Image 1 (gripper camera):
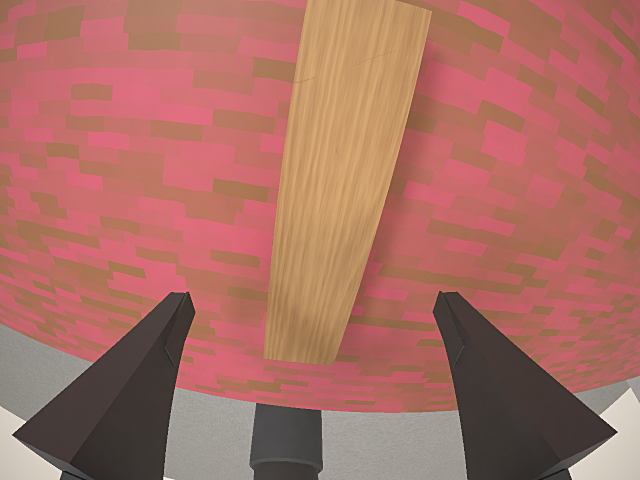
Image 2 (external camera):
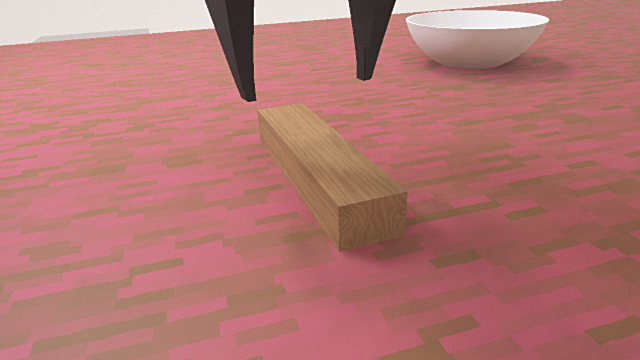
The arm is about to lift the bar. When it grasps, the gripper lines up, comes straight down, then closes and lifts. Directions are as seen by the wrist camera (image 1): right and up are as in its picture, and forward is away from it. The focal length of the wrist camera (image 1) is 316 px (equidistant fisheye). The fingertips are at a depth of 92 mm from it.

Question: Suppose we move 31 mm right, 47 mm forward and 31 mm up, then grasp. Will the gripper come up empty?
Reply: Yes.
